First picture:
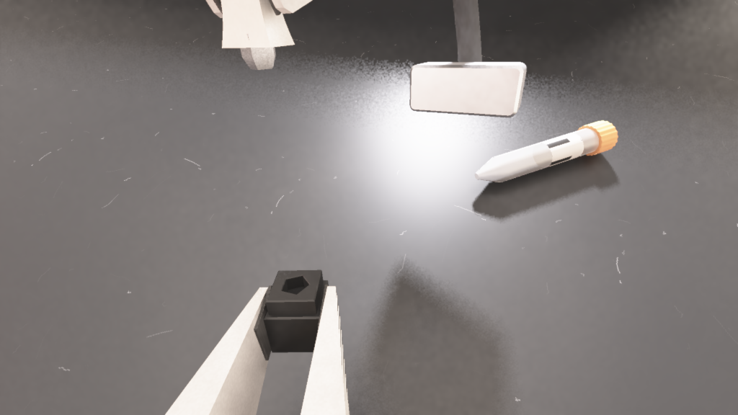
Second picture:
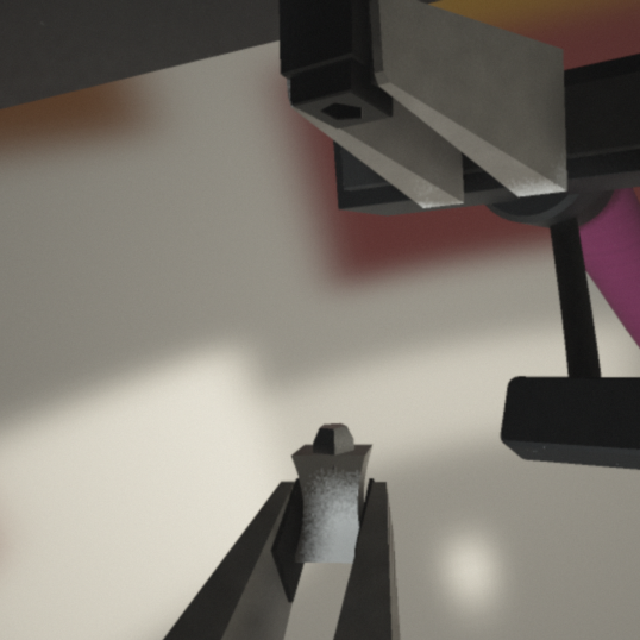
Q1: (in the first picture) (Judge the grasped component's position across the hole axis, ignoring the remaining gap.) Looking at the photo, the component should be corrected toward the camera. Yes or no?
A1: Yes
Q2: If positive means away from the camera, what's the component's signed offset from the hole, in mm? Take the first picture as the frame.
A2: +4.8 mm
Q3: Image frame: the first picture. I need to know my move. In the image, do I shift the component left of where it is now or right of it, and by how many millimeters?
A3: Left of it, 1.9 mm
